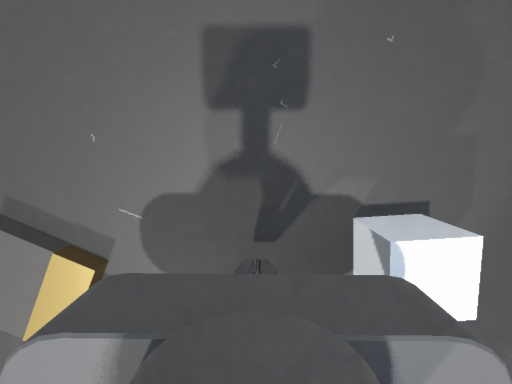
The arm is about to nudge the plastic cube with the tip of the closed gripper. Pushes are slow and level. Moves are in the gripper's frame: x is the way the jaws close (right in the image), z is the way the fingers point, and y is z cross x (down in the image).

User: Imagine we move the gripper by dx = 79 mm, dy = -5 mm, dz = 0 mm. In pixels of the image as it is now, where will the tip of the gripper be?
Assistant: (388, 254)

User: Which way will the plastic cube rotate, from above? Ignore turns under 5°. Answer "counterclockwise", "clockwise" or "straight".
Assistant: straight
